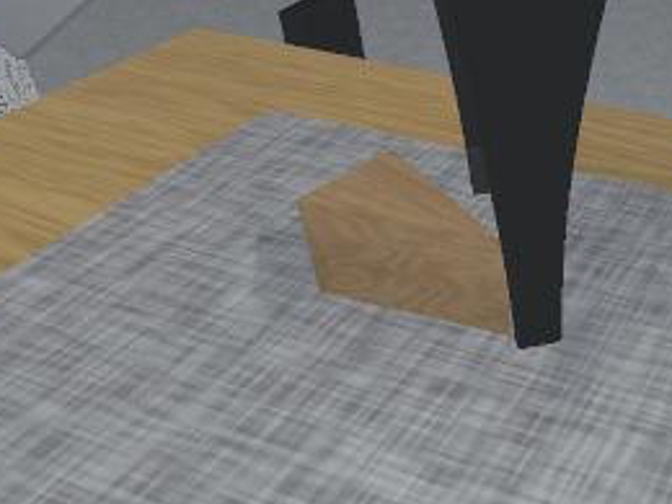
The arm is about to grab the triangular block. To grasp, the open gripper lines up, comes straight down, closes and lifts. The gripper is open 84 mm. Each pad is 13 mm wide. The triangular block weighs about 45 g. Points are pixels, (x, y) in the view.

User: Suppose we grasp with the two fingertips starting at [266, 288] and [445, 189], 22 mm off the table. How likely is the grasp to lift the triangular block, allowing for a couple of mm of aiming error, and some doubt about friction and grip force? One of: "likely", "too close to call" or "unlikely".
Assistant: likely
